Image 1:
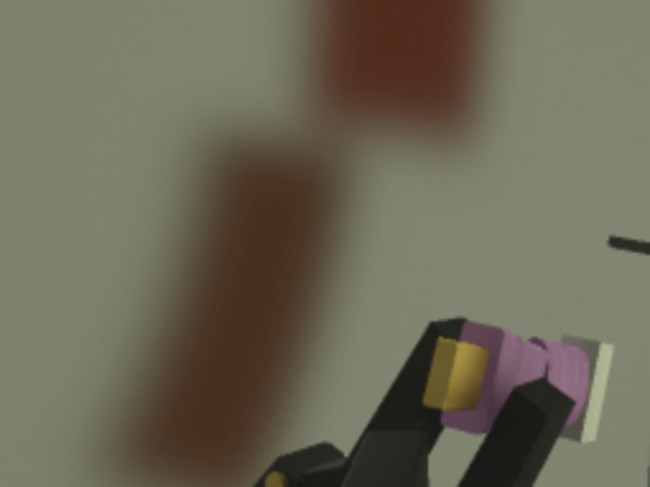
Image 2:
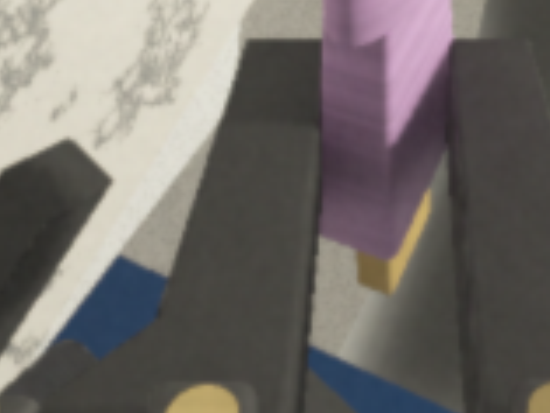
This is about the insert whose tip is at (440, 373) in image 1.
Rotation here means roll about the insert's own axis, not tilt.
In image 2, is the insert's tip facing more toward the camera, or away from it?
away
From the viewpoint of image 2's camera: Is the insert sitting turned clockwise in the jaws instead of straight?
yes
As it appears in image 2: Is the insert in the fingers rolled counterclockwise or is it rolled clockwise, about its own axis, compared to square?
clockwise
